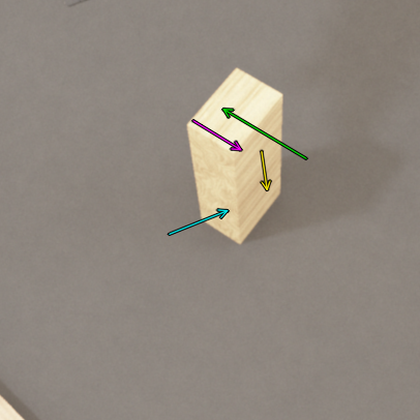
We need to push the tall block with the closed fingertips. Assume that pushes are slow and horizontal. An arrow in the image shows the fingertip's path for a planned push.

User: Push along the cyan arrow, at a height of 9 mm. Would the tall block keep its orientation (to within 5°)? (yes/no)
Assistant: yes
